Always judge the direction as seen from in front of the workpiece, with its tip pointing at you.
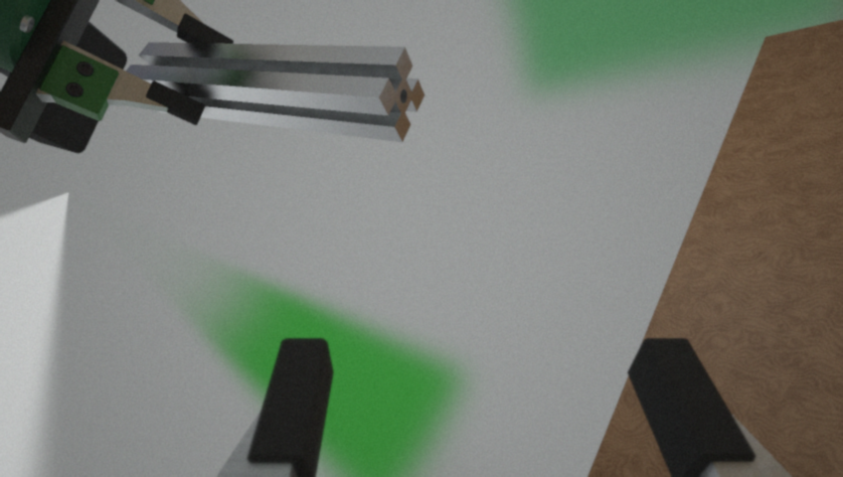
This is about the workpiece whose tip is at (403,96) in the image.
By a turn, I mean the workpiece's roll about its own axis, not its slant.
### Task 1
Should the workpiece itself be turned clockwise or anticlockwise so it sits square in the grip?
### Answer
anticlockwise
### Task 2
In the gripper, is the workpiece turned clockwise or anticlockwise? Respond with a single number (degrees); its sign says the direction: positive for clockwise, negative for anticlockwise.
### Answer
10.5
